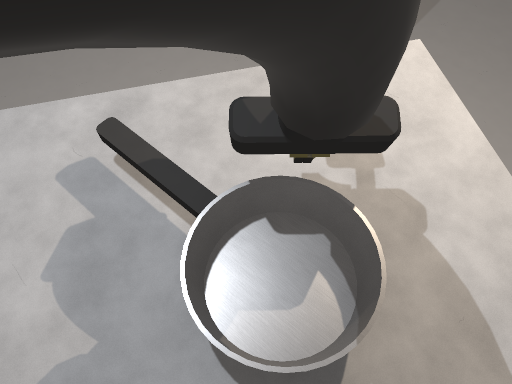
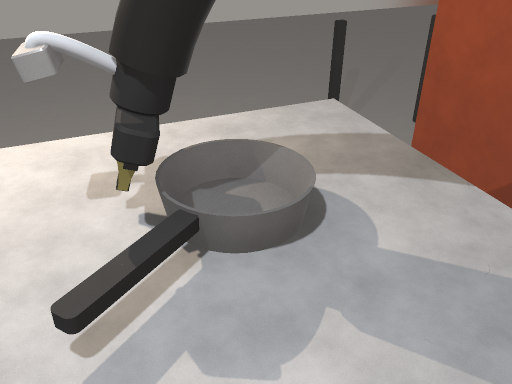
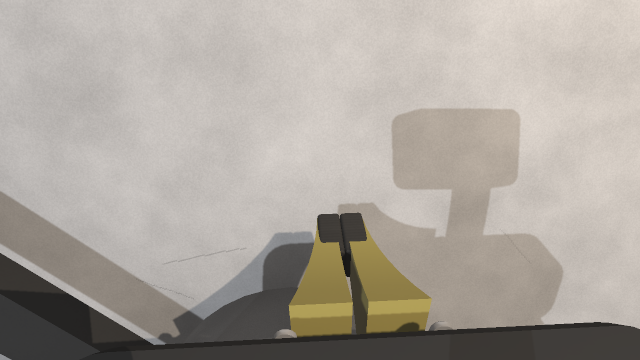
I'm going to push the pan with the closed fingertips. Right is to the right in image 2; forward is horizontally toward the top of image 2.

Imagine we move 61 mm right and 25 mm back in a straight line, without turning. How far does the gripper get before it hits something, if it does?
About 25 mm
